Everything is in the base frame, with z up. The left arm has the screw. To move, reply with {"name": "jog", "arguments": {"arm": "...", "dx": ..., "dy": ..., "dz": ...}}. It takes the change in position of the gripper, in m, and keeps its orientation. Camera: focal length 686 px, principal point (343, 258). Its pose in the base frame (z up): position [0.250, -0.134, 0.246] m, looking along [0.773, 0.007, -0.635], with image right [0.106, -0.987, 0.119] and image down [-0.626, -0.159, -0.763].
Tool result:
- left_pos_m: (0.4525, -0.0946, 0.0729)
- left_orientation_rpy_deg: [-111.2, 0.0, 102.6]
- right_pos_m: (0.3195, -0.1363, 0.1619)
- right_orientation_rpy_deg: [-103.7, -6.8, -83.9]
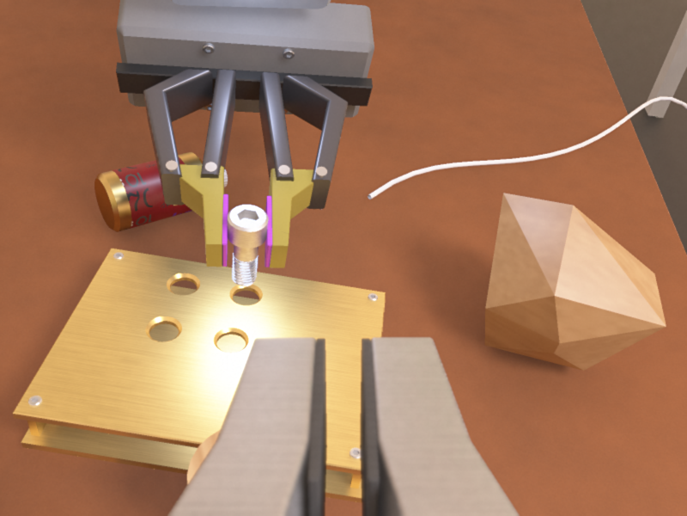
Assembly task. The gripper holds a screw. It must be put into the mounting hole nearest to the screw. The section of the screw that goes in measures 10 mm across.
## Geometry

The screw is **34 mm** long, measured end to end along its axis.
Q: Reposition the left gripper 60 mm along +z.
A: {"name": "jog", "arguments": {"arm": "left", "dx": 0.0000, "dy": 0.0000, "dz": 0.0600}}

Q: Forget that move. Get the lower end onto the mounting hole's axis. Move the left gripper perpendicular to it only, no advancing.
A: {"name": "jog", "arguments": {"arm": "left", "dx": 0.0002, "dy": -0.0011, "dz": 0.0000}}
